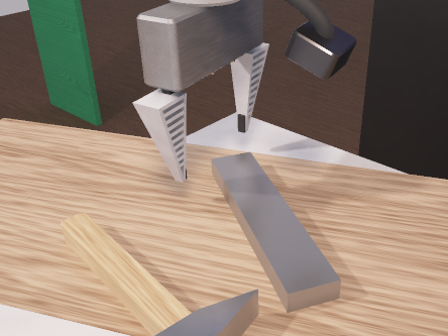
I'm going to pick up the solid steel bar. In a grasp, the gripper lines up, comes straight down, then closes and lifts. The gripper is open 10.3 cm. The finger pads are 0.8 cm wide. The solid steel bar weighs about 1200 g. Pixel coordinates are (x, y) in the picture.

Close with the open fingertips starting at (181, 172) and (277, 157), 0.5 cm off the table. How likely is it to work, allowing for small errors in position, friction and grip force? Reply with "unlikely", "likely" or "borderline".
unlikely
